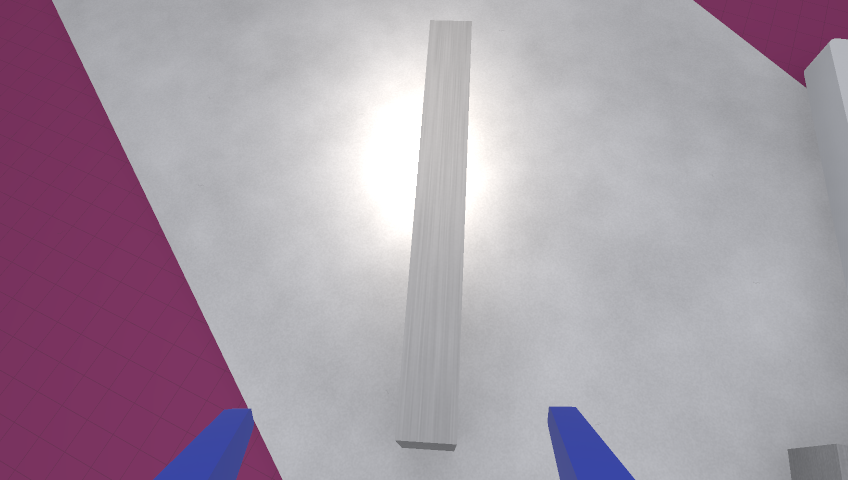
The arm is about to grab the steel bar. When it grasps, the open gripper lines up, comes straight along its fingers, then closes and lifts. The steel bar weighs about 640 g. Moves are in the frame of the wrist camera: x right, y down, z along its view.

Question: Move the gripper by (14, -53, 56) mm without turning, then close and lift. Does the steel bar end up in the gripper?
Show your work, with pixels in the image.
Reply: Open fingertips: (340, 222) and (550, 219)
Their height above the table: 11 mm
Way in: clear.
The fingers overlap it by 32 mm from their tips.
Width at the pads: 18 mm
Once gripped, the pads press on it head-on.
Weight: about 640 g
Center of mass: (440, 210)
The pads can hold that.
Answer: Yes.
